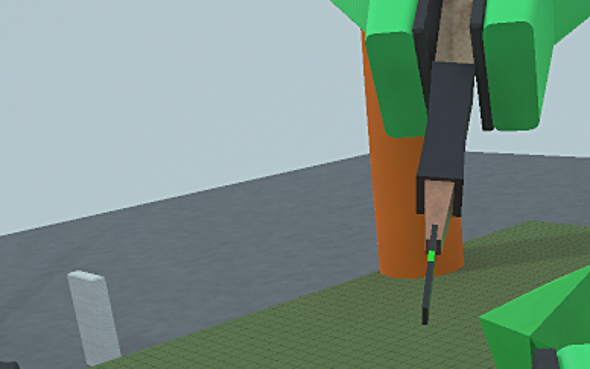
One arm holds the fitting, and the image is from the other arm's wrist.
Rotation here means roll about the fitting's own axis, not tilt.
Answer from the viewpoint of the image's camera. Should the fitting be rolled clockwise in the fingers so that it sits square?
No
